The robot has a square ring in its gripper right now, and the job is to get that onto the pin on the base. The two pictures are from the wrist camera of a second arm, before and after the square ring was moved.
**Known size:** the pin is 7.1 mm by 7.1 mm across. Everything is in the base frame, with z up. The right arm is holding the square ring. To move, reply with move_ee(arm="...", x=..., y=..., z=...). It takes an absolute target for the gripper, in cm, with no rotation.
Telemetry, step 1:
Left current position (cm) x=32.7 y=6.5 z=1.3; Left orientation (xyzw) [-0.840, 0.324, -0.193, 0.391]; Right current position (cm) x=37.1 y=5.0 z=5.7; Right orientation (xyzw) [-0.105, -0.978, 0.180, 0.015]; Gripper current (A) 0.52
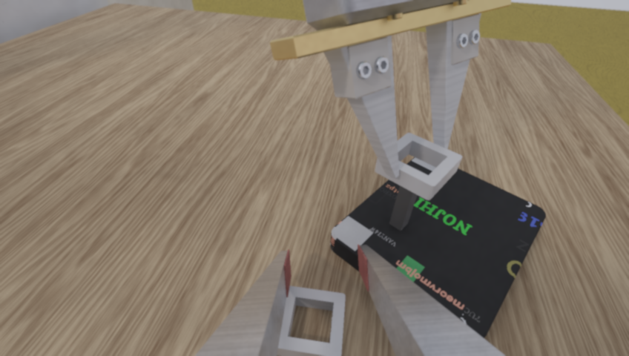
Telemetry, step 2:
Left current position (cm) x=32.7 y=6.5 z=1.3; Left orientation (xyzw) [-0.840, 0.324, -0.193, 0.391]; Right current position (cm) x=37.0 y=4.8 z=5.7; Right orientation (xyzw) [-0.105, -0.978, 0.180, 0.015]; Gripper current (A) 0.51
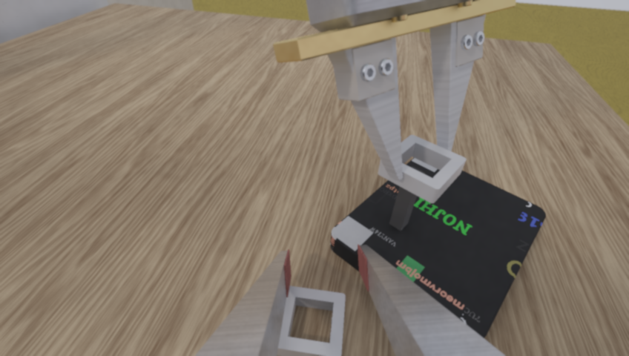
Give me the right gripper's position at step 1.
x=37.1 y=5.0 z=5.7
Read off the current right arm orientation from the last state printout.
[-0.105, -0.978, 0.180, 0.015]
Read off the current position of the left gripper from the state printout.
x=32.7 y=6.5 z=1.3
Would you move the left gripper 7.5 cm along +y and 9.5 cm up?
move_ee(arm="left", x=32.7, y=14.0, z=10.8)
